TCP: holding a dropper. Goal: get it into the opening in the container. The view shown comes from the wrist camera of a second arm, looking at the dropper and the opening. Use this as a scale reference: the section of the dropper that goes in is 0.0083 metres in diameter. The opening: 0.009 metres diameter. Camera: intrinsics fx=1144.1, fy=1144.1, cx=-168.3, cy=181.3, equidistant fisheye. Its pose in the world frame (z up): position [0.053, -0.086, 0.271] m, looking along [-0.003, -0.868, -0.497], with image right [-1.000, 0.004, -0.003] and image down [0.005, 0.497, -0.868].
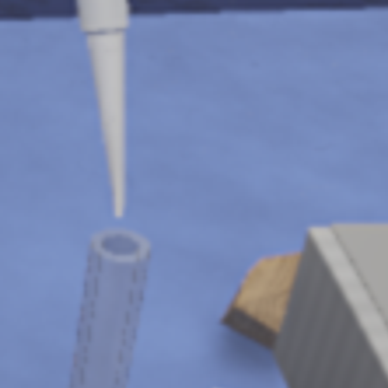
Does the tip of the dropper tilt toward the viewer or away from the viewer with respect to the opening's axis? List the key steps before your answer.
If it were straight, the dropper would be seen about 60° from end-on
It's seen about 74° from end-on
Its top leans 74 - 60 = 14° away from the viewer, so its tip points toward the viewer
Answer: Toward
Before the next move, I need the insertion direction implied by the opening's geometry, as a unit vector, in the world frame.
[0.00, 0.00, -1.00]
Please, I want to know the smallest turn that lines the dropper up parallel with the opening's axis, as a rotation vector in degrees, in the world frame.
[-17, -7, 0]
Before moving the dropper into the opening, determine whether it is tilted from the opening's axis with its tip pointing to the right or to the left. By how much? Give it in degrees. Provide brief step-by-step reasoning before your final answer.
Tip at [119, 216]
30 mm back along its center line: [109, 84]
If it were straight, that would be at [135, 95]
The difference has a component of 28.1 px to the left
At about 4.62 px/mm, that's 28.1 / 4.62 = 6.1 mm
Its top leans asin(6.1 / 30) = 12° that way, so its tip points to the right
Answer: Right, 12°
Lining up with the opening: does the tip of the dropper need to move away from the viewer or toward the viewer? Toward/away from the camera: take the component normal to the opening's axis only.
Away
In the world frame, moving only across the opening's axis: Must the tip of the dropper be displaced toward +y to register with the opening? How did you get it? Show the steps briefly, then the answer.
Move to the right ≈ 1.3 mm, along [-0.96, 0.29, 0.00]
Move away from the viewer ≈ 3.5 mm, along [-0.29, -0.96, 0.00]
y: 1.3 × 0.29 + 3.5 × -0.96 = -3.0 mm
Answer: No
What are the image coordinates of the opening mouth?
[120, 245]
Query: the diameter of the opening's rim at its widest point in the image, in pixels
38 px
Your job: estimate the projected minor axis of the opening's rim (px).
20 px
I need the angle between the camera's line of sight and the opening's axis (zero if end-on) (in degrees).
58°
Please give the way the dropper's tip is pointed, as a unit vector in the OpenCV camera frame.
[0.13, 0.97, 0.22]
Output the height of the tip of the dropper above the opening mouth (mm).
9.7 mm
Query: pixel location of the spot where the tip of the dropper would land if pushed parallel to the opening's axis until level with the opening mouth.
[114, 252]
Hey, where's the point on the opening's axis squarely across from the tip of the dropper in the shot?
[126, 209]
